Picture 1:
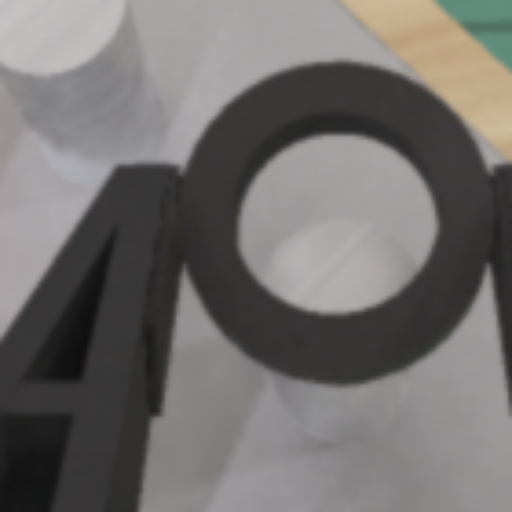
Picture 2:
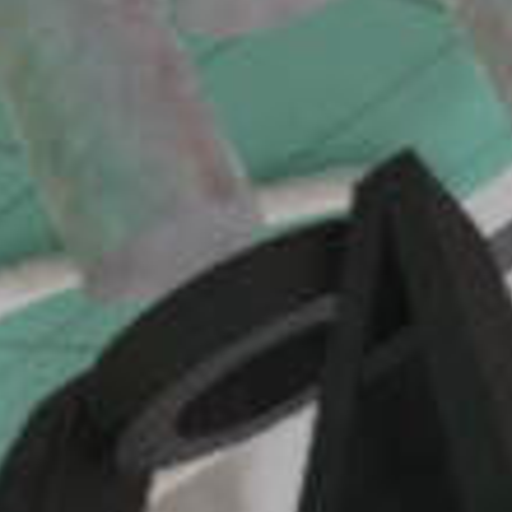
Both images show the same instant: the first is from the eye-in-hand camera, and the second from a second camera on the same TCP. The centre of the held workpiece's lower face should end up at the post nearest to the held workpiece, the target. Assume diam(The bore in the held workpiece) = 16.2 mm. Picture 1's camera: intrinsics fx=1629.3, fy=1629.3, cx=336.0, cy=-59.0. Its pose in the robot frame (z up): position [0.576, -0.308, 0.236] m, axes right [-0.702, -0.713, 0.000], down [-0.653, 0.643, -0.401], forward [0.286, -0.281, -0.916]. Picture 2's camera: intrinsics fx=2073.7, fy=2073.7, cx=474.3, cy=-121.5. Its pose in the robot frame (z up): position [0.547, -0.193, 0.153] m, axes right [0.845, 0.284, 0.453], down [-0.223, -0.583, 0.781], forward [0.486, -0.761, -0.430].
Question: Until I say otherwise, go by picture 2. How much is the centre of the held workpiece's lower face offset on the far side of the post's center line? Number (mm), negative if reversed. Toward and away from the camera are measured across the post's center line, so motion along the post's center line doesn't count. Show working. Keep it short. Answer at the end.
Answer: Leading end at (240, 311), post at (176, 255)
Gap along the axis ≈ 4.5 mm
Pushed straight on, it lands at (215, 258)
Its miss has a component of 20.4 px away from the camera
Scale that way ≈ 4.7 px/mm
Offset = 20.4 / 4.7 = 4.3 mm
Final answer: 4.3
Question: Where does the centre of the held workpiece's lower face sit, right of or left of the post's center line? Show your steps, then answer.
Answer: Leading end at (240, 311), post at (176, 255)
Gap along the axis ≈ 4.5 mm
Pushed straight on, it lands at (215, 258)
Its miss has a component of 34.3 px right
Scale that way ≈ 14.03 px/mm
Offset = 34.3 / 14.03 = 2.4 mm
Final answer: right
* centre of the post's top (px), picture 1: (342, 301)
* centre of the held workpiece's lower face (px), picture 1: (337, 229)
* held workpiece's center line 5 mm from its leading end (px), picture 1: (335, 211)
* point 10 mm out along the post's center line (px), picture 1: (342, 275)
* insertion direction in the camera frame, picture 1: [0.00, 0.40, 0.92]
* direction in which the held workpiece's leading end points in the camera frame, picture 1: [0.04, 0.43, 0.90]
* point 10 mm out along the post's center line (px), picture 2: (232, 378)
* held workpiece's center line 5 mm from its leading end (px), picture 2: (271, 370)
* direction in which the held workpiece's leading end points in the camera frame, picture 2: [-0.50, -0.77, 0.41]
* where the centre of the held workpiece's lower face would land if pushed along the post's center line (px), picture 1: (337, 241)
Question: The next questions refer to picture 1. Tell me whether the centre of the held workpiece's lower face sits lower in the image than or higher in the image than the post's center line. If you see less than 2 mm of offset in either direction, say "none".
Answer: higher
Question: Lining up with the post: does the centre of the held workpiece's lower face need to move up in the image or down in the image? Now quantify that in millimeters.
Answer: down, 5.0 mm
